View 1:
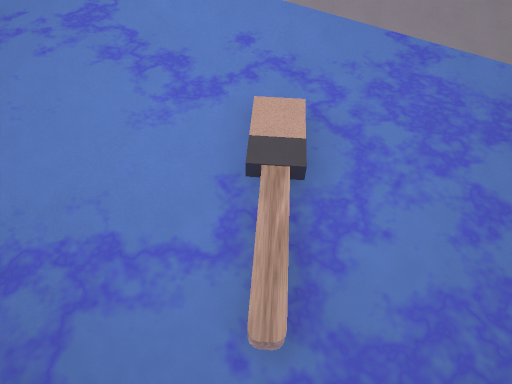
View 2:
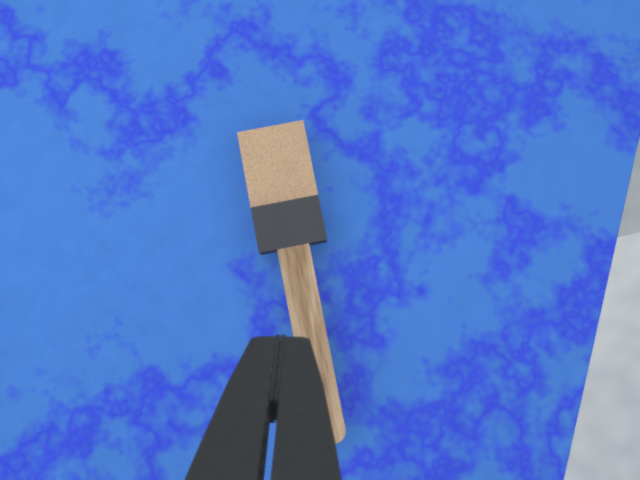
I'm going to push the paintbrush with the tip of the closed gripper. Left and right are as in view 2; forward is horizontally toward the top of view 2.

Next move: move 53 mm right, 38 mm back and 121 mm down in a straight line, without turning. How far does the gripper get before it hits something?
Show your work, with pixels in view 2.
Path of the gripper's tip: [281, 345] to [398, 397]
Height above the table: 136 mm to 15 mm
Nothing is in the way.
Answer: All the way
